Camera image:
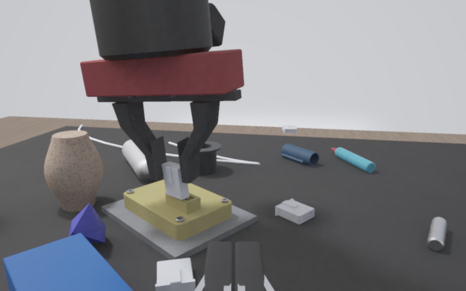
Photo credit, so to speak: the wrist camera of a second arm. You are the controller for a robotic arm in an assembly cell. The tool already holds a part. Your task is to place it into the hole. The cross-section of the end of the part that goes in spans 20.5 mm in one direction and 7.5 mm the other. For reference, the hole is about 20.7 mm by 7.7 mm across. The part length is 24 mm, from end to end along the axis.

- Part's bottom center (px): [177, 195]
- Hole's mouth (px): [182, 195]
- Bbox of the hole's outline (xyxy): [170, 190, 195, 201]
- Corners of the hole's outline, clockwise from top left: [170, 192], [178, 190], [195, 197], [187, 201]
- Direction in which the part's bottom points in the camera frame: [0.09, 0.97, 0.23]
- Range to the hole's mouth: 27.3 cm
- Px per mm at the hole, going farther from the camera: 0.5
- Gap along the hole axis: 1.4 mm
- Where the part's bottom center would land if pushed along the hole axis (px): [177, 197]
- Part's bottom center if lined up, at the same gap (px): [182, 193]
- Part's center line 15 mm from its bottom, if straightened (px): [176, 176]
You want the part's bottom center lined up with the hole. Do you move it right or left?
Right
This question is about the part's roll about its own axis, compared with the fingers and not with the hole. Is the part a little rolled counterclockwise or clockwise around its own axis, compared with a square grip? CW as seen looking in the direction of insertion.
Clockwise
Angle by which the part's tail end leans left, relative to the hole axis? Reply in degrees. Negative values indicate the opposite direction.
5
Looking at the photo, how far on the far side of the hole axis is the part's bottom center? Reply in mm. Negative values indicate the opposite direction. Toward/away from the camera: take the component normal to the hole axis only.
-2.9
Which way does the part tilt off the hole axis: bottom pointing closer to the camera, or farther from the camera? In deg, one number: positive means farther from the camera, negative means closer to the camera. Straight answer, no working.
-3
